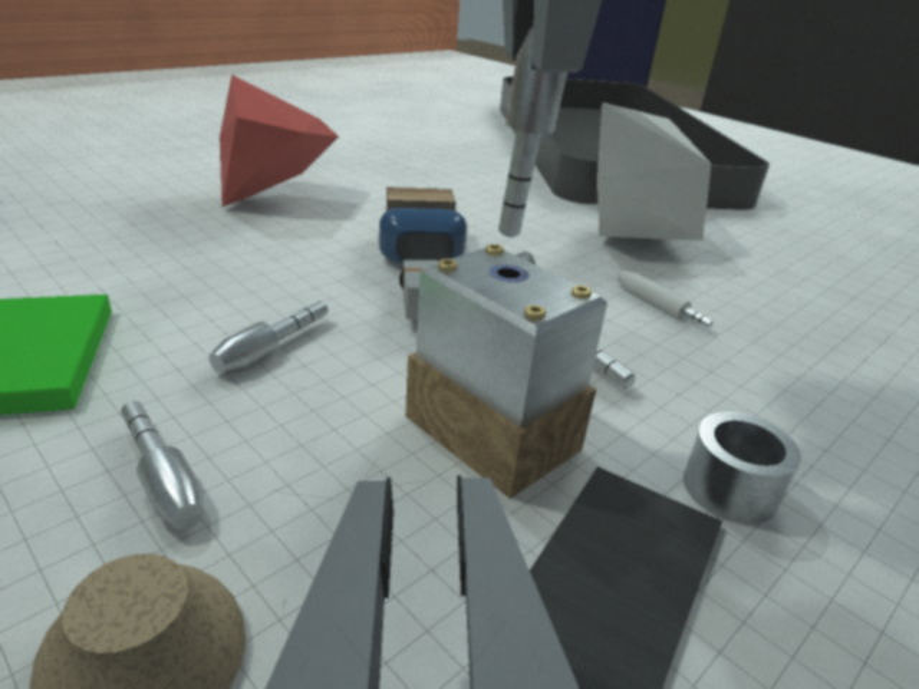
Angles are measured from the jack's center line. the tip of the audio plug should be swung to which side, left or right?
right
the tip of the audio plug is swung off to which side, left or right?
left
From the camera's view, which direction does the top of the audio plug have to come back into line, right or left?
Left
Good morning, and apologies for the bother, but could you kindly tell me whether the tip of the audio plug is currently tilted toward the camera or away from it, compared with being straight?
Away
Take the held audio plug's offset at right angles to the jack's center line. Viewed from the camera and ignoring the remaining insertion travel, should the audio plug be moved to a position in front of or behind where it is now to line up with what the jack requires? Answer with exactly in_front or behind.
in_front
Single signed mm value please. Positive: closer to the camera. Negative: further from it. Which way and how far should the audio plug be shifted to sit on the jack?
2
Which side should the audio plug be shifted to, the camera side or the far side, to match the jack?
The camera side, 2 mm.
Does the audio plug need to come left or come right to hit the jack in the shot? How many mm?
Right, 1 mm
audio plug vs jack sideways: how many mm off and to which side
1 mm, left
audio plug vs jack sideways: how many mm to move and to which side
1 mm, right
